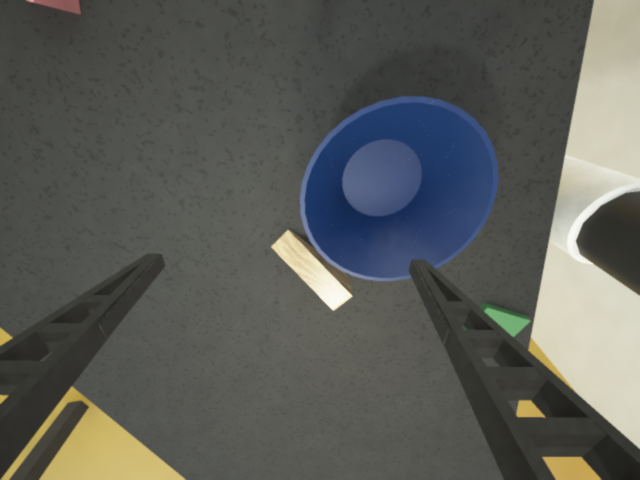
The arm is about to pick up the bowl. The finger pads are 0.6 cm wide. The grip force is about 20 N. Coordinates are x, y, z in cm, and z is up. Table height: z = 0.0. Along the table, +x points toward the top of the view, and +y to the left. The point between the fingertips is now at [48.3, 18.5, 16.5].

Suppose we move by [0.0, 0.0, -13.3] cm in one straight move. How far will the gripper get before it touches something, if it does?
All the way
